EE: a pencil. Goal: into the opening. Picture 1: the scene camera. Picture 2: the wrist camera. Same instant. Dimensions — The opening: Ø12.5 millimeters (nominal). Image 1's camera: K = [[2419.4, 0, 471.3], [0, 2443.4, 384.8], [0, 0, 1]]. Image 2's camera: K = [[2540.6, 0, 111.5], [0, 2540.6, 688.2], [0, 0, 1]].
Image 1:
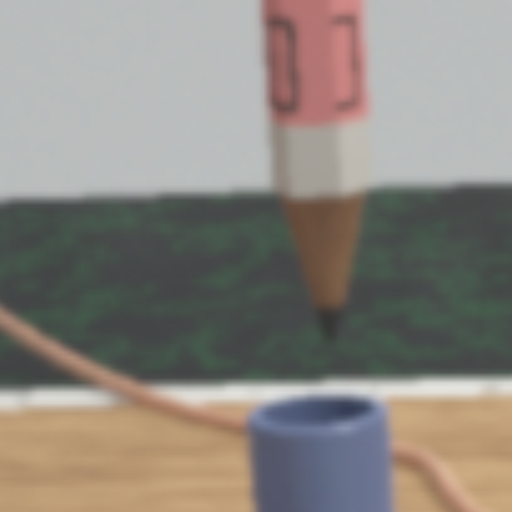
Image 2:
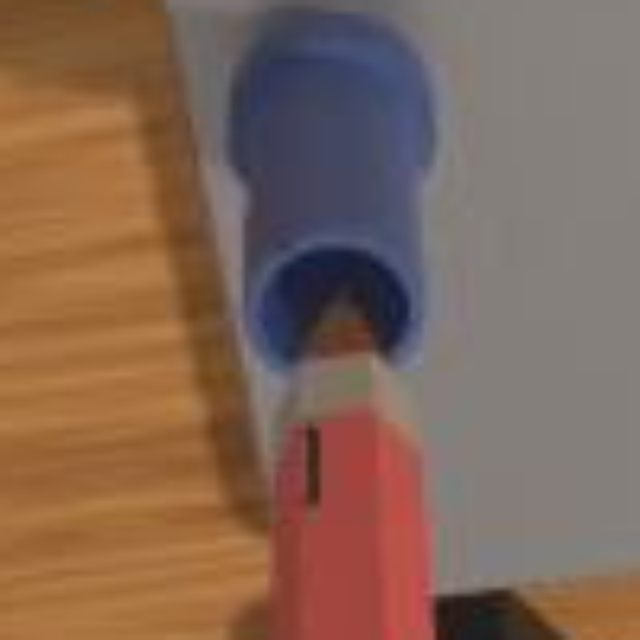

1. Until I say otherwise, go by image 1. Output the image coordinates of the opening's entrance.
[317, 410]
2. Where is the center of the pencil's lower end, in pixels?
[331, 341]
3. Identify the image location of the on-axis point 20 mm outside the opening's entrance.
[304, 224]
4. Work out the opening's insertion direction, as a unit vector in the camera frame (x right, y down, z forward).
[0.05, 0.97, 0.25]
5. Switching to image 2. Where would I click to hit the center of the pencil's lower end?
[340, 294]
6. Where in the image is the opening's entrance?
[334, 312]
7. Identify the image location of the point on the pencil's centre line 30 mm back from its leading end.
[348, 514]
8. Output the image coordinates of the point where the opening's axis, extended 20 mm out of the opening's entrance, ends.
[336, 449]
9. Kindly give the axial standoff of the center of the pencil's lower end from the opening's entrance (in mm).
6.1 mm
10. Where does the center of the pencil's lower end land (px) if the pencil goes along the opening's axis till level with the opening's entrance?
[339, 255]
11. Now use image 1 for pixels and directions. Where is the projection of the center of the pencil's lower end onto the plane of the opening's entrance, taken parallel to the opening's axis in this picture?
[334, 397]
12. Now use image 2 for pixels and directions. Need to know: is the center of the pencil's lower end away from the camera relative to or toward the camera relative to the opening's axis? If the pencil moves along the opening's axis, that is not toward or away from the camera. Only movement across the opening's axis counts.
toward
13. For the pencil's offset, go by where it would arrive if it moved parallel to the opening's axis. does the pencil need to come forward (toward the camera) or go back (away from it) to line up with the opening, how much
back, 5.4 mm
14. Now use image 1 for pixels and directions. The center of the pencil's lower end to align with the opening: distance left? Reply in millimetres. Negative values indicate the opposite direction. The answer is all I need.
2.0
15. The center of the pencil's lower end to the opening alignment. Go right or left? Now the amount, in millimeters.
left, 2.0 mm
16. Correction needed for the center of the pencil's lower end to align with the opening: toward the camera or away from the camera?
toward
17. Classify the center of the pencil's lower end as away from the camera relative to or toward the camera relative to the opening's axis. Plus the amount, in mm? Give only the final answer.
away, 5.0 mm
